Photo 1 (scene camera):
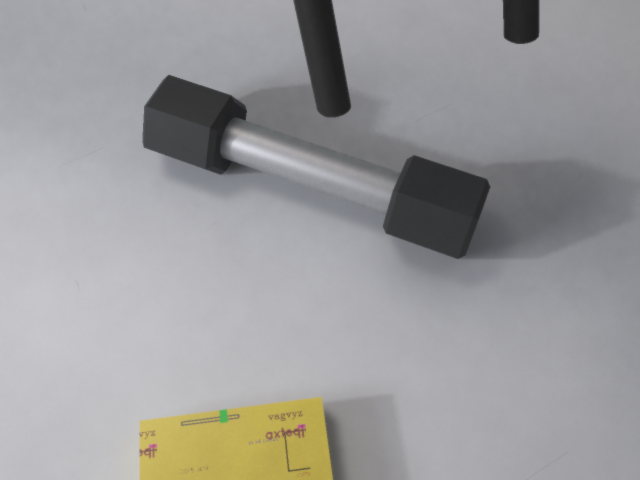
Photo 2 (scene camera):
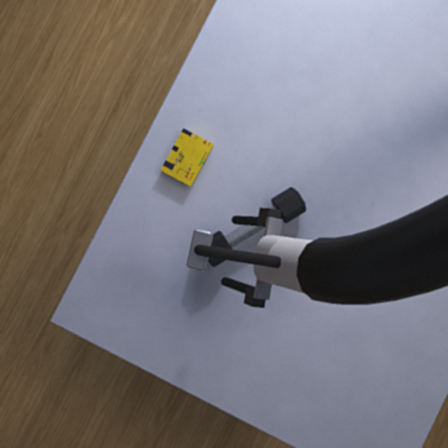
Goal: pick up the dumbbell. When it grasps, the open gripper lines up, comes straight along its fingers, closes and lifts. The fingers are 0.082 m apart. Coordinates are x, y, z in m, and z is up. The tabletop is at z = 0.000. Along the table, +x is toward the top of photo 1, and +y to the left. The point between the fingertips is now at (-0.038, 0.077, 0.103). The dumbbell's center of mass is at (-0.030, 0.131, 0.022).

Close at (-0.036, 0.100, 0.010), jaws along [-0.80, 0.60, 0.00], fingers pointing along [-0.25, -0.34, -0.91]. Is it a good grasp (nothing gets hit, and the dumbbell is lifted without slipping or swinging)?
No
